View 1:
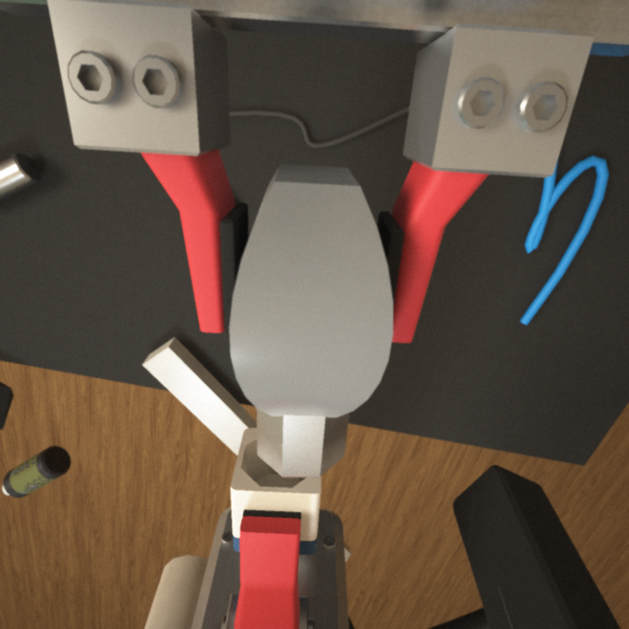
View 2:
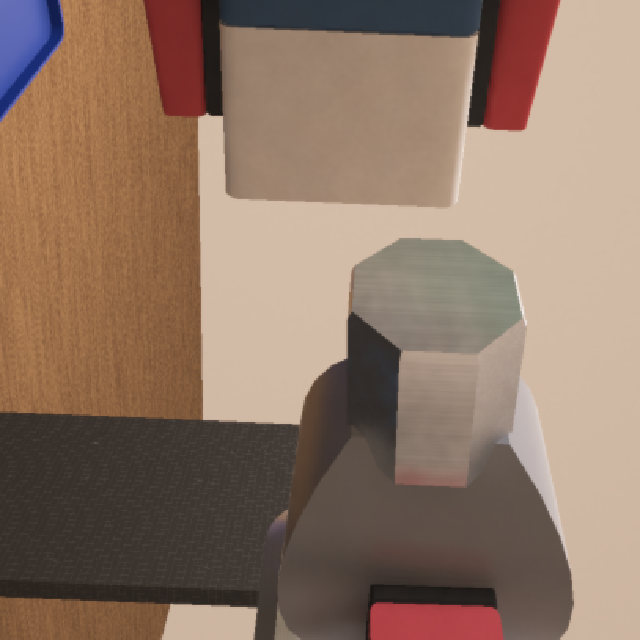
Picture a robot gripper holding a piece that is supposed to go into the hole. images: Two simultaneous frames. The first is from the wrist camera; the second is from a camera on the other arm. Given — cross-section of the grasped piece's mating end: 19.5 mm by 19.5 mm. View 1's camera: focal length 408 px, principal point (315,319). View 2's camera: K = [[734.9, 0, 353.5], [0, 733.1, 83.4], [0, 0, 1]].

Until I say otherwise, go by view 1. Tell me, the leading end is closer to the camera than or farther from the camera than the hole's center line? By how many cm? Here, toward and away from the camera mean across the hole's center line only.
Closer, 1.1 cm

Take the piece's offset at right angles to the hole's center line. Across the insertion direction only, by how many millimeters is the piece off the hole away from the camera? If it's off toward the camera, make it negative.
-11 mm

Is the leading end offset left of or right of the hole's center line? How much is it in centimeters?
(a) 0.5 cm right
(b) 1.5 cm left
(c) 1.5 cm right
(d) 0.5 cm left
a

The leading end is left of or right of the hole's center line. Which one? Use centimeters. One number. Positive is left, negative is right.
-0.5

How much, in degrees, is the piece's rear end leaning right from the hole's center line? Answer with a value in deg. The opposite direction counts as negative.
0

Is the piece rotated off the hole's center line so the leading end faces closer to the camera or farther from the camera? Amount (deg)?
Farther, 2 degrees
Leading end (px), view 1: (300,445)
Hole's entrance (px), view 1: (279,458)
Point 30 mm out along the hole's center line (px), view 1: (281,365)
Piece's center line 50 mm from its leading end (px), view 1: (312,236)
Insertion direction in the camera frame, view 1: [-0.06, 0.90, 0.44]
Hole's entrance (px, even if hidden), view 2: (344,143)
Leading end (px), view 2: (435,290)
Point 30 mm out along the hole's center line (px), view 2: (335,345)
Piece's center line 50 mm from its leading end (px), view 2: (416,562)
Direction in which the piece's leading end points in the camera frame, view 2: [0.00, -0.90, -0.43]
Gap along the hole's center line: 1.5 cm
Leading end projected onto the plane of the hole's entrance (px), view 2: (448,175)
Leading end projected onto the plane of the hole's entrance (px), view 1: (298,491)

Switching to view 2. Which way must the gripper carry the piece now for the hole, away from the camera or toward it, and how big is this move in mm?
Away from the camera, 5 mm.
